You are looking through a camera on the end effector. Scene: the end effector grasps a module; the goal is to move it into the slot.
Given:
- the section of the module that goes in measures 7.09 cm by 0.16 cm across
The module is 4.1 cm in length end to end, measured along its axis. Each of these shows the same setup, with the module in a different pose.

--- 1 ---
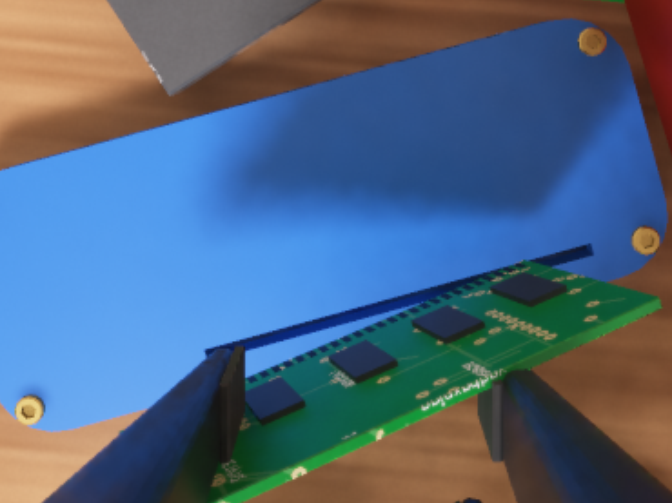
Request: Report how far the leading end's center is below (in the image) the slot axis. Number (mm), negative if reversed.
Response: 2
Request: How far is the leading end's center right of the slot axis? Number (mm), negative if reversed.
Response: -11
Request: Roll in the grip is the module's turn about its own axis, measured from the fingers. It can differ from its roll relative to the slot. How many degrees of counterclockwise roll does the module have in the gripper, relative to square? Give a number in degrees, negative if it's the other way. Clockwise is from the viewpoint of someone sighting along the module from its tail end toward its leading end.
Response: 19
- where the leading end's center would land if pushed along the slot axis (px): [338, 314]
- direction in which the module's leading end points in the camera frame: [-0.31, 0.07, 0.95]
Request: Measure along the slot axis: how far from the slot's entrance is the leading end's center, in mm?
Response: Unclear when looking along the axis: probably 14 to 34 mm. A look from the side would settle it.

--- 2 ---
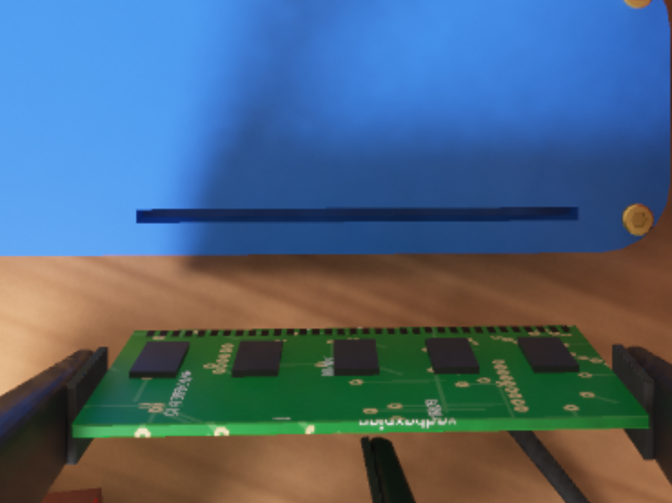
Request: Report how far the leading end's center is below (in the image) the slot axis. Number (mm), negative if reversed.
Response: 19
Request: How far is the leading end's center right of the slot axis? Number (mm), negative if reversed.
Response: 0
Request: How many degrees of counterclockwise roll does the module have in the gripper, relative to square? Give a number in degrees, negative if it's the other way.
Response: 0
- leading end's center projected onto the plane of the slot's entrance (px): [356, 330]
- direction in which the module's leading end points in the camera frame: [-0.04, -0.01, 1.00]
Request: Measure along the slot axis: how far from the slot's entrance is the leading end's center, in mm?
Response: Unclear when looking along the axis: probably 0 to 14 mm. A look from the side would settle it.

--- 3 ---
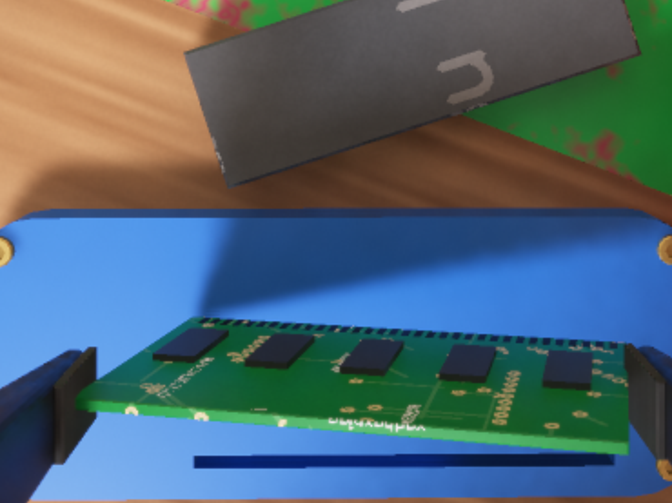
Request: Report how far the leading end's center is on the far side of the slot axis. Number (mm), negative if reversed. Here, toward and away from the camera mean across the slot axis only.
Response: -24
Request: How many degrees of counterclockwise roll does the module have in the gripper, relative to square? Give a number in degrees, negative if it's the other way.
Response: 0
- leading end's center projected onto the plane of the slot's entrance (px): [398, 318]
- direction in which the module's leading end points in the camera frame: [0.22, -0.01, 0.98]
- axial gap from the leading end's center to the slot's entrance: 9 mm

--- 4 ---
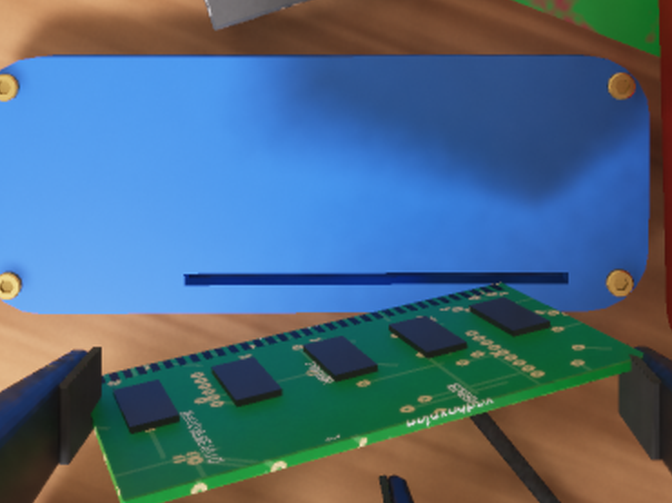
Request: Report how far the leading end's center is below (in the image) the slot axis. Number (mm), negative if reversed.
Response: 1
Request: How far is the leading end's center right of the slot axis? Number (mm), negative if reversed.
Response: -12
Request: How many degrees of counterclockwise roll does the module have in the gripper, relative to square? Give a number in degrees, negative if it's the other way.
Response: 6
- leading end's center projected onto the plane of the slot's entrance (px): [314, 285]
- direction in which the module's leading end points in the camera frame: [-0.38, -0.04, 0.92]
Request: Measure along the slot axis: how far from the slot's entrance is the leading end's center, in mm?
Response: Unclear when looking along the axis: probably 22 to 44 mm. A look from the side would settle it.

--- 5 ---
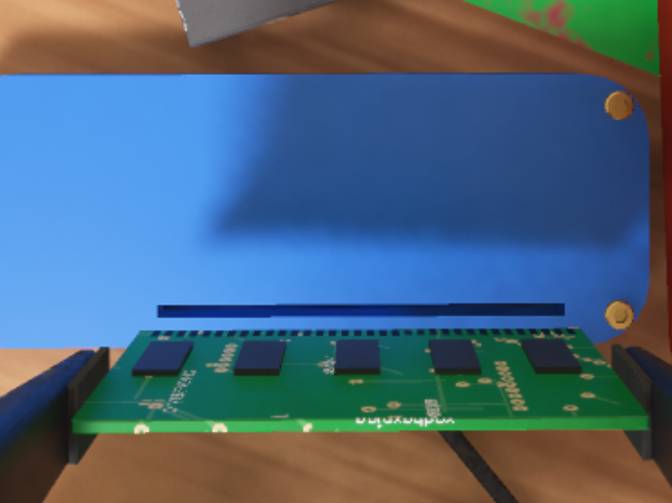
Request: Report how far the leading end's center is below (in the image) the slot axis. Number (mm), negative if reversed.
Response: 0
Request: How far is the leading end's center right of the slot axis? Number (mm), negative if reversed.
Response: 0
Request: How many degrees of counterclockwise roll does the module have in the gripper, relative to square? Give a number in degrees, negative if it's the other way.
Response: 0
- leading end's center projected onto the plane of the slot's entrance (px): [361, 310]
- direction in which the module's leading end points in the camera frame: [-0.02, 0.00, 1.00]
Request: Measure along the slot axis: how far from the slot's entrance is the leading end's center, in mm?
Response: Unclear when looking along the axis: probably 10 to 30 mm. A look from the side would settle it.

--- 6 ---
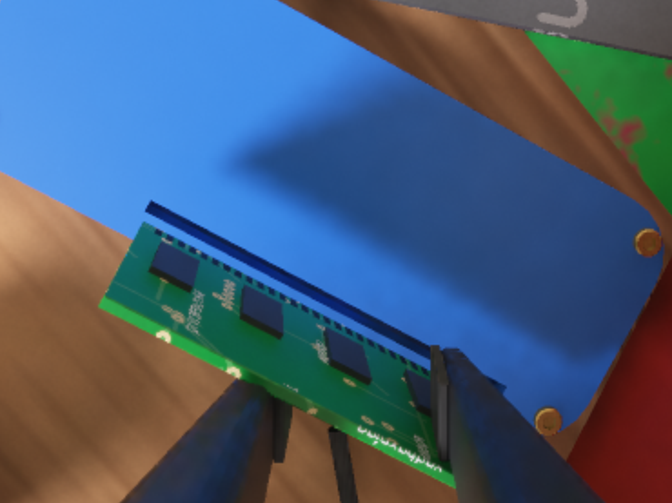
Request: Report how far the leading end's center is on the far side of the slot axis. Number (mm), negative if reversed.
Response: 0
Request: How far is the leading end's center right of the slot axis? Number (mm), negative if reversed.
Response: 0
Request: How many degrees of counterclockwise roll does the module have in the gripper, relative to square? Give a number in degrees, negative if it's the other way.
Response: -29
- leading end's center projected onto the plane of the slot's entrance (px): [331, 300]
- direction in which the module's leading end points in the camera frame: [-0.10, -0.05, 0.99]
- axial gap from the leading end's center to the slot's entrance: 15 mm

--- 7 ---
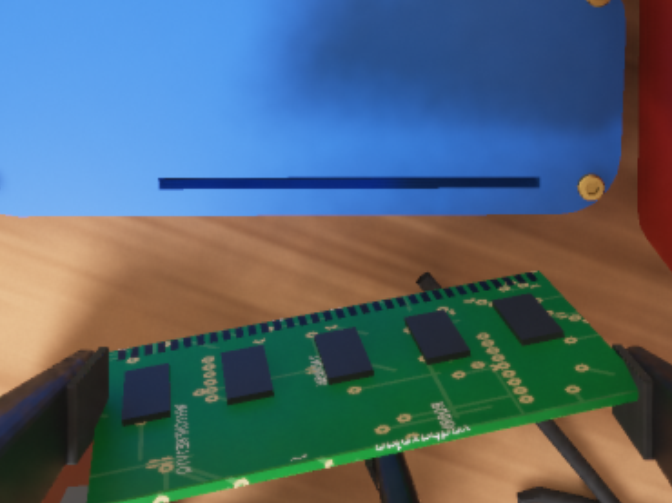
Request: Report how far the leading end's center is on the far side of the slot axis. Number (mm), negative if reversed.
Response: 12
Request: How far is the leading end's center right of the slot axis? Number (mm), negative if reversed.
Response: -2
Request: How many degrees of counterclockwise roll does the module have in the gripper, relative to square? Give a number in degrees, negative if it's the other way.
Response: 6
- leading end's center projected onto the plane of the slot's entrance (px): [334, 244]
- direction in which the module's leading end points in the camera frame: [-0.20, -0.17, 0.97]
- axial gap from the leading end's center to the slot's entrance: 32 mm

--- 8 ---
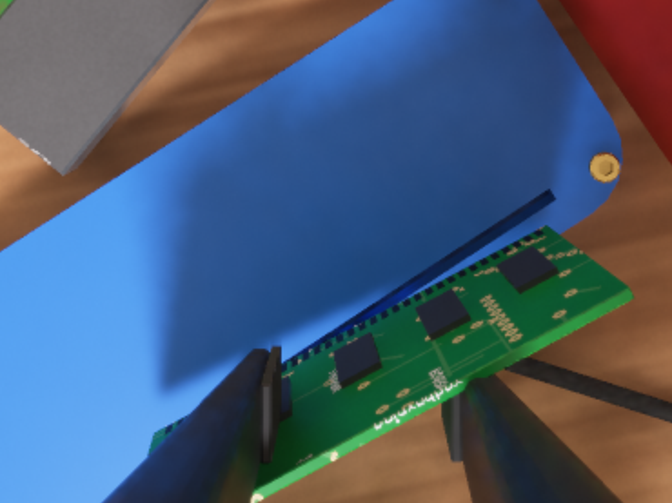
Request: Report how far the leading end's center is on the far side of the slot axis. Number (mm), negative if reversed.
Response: 2
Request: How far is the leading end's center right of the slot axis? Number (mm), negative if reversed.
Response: -3
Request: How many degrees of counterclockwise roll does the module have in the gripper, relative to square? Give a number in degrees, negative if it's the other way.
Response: 27
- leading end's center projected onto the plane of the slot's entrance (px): [354, 324]
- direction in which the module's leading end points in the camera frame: [-0.10, -0.03, 0.99]
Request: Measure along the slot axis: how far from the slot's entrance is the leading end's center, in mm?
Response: Unclear when looking along the axis: probably 0 to 18 mm. A look from the side would settle it.
